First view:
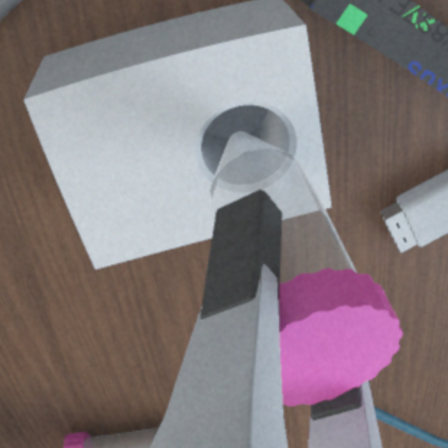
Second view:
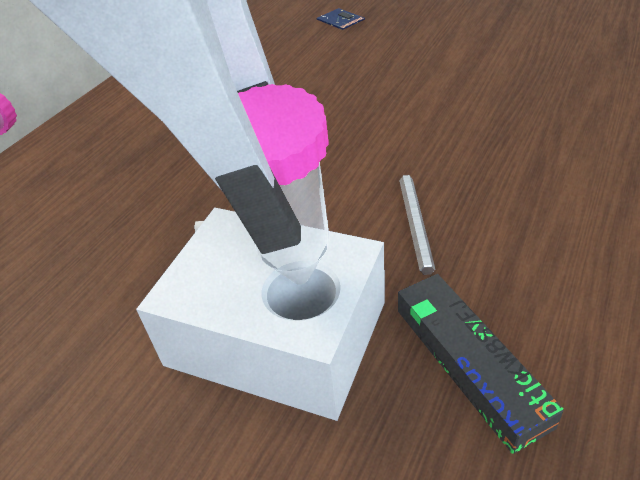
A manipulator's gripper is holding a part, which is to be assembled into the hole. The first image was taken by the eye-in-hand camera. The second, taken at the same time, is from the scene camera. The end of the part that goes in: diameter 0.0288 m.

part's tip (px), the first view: (239, 141)
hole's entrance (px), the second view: (300, 289)
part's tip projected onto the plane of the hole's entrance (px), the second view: (300, 280)
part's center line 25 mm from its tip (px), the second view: (292, 241)
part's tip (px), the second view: (300, 277)
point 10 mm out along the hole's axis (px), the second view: (298, 273)
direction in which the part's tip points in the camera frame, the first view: [-0.29, -0.71, 0.64]
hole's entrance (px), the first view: (246, 148)
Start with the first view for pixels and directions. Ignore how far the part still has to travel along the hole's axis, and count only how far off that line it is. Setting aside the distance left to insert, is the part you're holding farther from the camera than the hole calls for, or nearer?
Nearer
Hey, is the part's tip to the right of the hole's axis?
no
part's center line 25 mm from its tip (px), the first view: (258, 188)
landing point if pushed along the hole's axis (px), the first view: (238, 138)
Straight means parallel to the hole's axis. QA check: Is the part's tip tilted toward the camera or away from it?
The tip is tilted 8° toward the camera.
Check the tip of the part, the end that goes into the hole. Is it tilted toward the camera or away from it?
Toward the camera
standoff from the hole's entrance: 2 mm
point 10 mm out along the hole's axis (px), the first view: (251, 163)
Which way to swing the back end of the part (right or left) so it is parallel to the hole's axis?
left
